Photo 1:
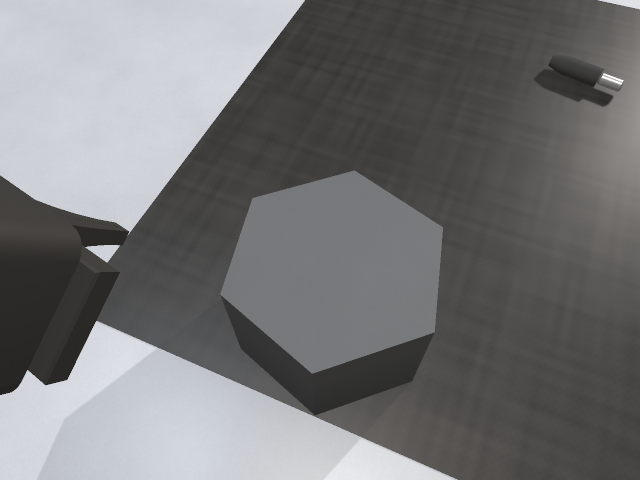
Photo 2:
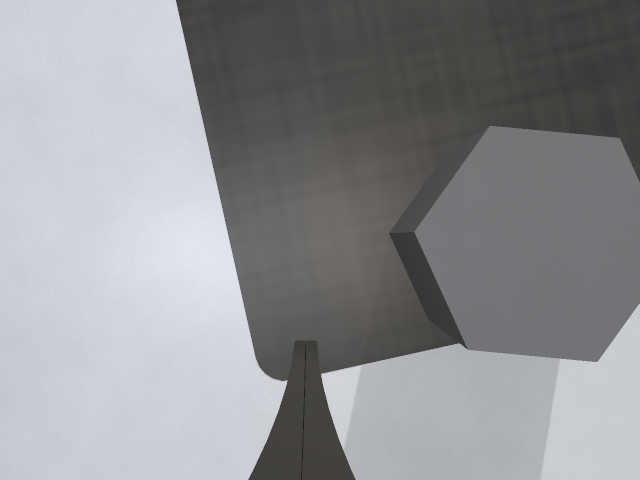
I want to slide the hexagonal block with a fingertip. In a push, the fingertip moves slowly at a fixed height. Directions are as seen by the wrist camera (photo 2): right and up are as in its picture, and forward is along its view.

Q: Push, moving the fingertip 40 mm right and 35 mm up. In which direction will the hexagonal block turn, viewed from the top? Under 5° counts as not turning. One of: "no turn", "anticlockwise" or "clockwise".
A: clockwise

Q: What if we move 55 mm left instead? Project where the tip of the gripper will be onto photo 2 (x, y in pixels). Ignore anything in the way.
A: [109, 345]

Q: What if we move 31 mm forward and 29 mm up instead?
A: [309, 242]

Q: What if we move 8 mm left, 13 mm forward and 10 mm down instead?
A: [281, 367]

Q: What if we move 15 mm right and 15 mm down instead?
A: [360, 399]

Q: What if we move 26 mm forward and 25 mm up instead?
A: [308, 254]
